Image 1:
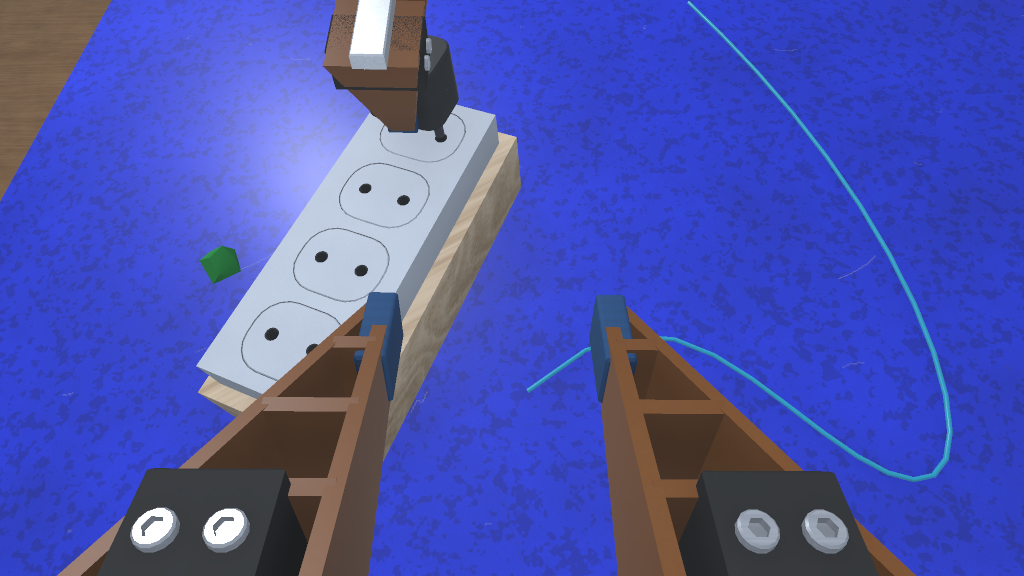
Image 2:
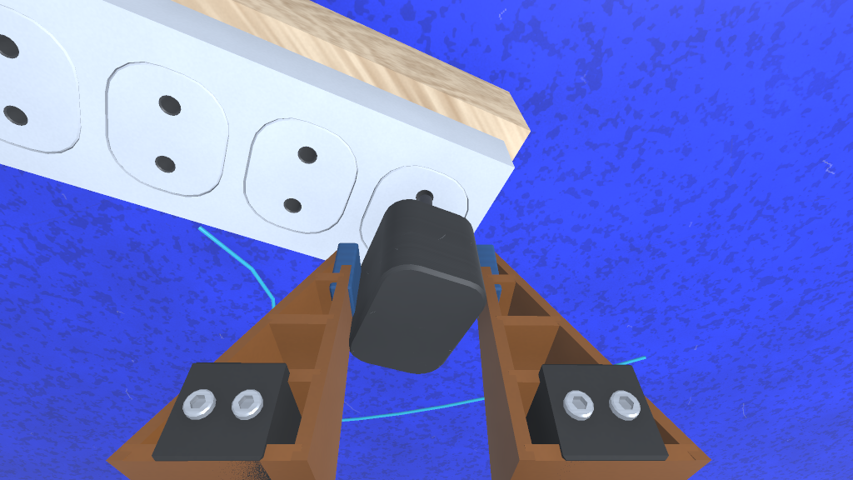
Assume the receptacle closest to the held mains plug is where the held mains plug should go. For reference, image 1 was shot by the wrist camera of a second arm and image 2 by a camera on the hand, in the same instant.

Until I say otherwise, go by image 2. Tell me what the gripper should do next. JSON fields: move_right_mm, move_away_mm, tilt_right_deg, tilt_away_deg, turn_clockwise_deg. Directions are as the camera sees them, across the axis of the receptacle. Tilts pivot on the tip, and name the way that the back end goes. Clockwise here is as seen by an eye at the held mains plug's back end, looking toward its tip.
{"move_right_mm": -0.1, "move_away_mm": 0.2, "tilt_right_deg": 0, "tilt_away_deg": 0, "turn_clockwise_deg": 0}

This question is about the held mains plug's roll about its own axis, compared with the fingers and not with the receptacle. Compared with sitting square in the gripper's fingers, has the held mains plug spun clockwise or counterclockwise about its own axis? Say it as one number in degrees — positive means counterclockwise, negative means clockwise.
-22

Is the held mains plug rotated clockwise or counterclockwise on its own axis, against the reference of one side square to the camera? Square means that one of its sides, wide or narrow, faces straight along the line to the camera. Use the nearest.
clockwise
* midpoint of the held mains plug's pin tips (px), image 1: [421, 130]
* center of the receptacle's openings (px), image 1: [422, 132]
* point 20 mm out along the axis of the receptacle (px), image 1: [413, 100]
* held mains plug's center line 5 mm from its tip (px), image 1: [419, 122]
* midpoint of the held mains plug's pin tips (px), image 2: [413, 222]
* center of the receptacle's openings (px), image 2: [413, 220]
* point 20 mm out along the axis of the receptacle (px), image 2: [413, 259]
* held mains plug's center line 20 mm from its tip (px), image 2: [413, 262]
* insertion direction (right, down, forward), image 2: [-0.03, -0.61, 0.79]
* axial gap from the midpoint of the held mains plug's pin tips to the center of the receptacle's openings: 1.6 mm
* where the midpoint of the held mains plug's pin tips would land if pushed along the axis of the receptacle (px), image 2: [413, 219]
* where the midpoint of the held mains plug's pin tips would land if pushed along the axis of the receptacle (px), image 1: [422, 132]
